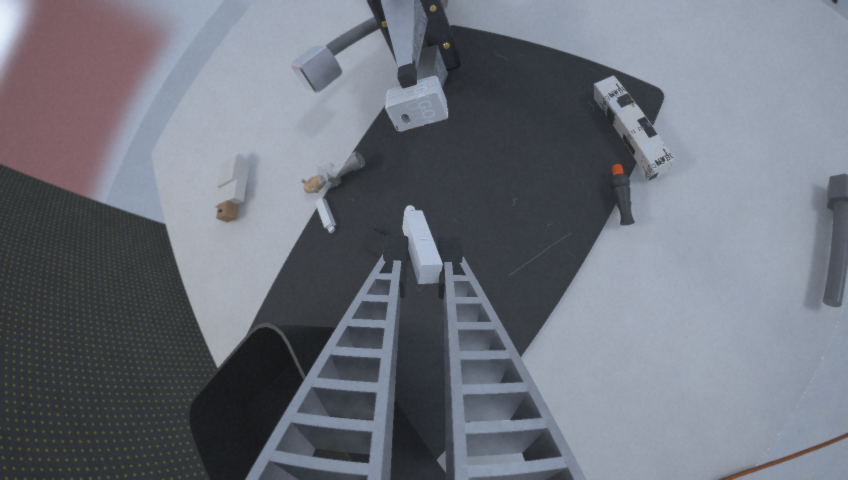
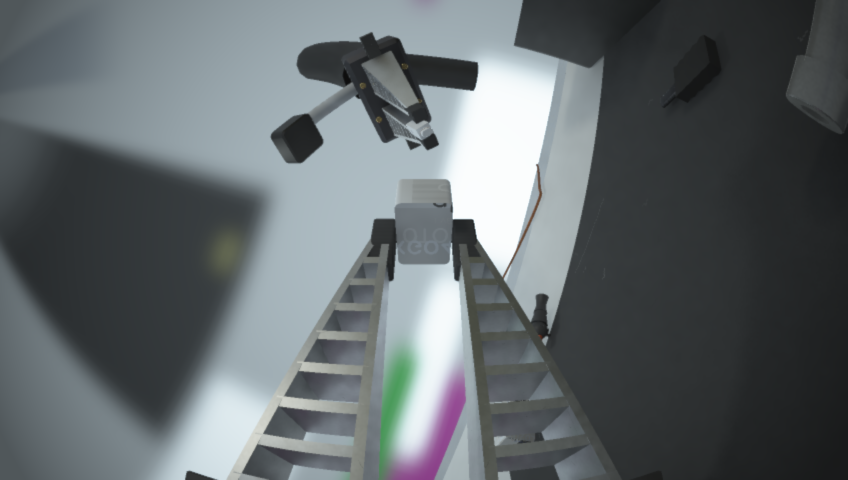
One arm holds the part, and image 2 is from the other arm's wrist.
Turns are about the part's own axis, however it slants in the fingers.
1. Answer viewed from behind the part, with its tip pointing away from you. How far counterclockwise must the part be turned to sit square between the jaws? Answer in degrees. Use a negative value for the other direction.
7
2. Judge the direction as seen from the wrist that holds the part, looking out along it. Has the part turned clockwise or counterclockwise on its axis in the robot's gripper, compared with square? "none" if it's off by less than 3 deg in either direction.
clockwise
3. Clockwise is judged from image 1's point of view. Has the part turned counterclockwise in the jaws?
no
